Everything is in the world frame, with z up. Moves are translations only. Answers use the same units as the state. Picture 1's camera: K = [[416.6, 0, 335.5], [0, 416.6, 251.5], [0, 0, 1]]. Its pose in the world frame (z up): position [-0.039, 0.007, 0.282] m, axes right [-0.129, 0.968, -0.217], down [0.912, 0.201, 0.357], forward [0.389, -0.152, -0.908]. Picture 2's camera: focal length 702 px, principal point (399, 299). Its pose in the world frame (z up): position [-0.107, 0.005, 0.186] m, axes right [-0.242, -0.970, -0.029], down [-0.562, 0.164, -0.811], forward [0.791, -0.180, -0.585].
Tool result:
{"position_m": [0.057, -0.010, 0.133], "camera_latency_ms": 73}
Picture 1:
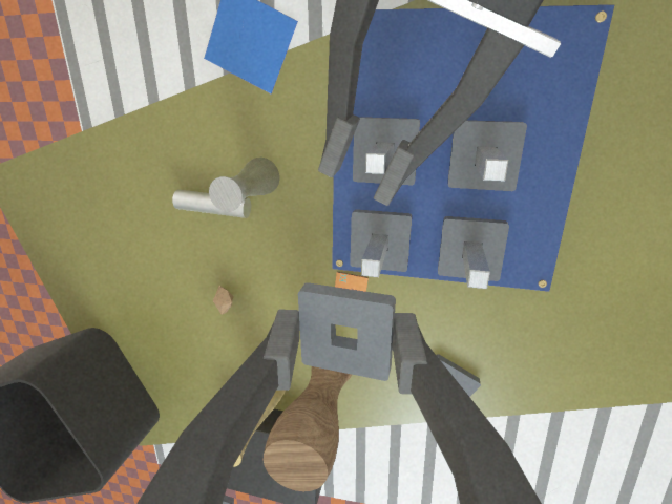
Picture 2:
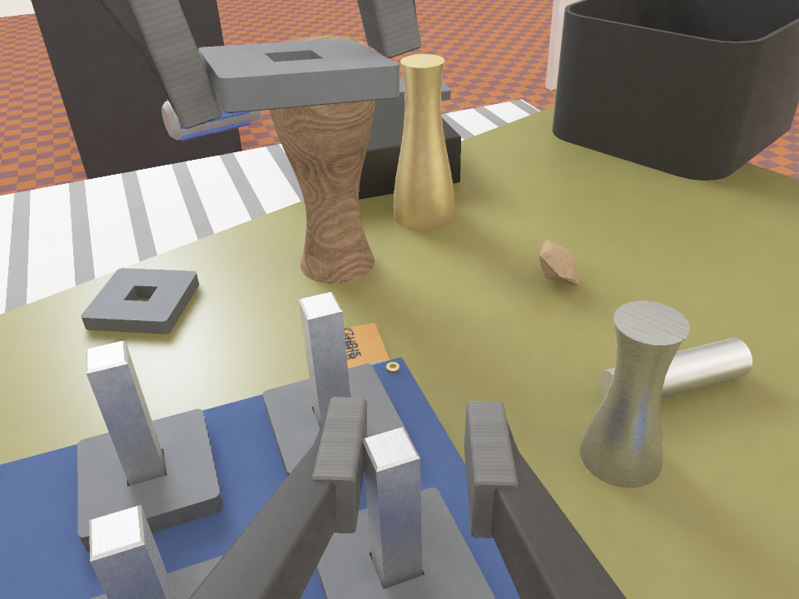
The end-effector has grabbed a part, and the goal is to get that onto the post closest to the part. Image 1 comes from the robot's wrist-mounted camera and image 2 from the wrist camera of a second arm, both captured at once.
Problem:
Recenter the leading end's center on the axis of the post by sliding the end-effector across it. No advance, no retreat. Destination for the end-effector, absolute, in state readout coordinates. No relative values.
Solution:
[0.057, -0.010, 0.133]

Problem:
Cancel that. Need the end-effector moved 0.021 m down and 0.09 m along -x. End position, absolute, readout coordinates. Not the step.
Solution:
[-0.033, -0.010, 0.112]

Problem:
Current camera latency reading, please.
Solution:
73 ms
